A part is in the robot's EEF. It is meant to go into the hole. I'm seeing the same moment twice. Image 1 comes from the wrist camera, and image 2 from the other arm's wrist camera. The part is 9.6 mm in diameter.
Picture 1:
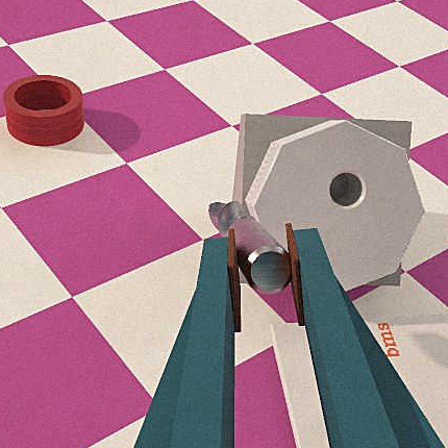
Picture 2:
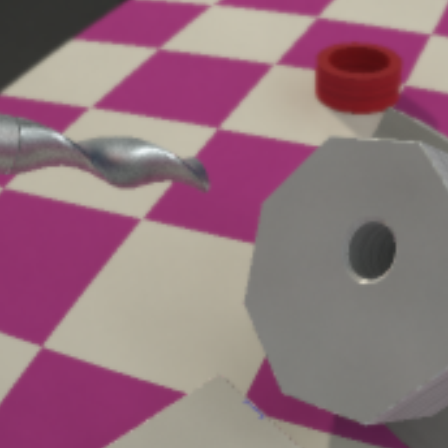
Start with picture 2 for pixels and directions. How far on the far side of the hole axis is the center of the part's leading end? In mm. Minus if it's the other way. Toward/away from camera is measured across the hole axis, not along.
37.1
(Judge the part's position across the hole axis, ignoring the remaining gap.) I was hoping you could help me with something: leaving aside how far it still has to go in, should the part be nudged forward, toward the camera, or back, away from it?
forward
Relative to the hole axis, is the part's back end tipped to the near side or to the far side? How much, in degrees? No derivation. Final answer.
near side, 1 deg
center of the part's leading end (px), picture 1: [224, 211]
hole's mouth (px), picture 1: [346, 189]
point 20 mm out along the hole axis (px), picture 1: [363, 195]
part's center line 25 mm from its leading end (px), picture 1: [236, 226]
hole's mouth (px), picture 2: [368, 249]
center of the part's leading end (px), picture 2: [198, 174]
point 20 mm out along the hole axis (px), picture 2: [289, 235]
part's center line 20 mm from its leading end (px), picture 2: [114, 161]
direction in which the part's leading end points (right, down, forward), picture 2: [0.61, 0.04, 0.79]
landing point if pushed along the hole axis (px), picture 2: [235, 183]
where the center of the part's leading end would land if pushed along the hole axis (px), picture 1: [222, 207]
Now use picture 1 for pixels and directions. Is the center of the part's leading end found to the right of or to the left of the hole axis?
left
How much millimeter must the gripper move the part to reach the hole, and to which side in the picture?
37.4 mm to the right
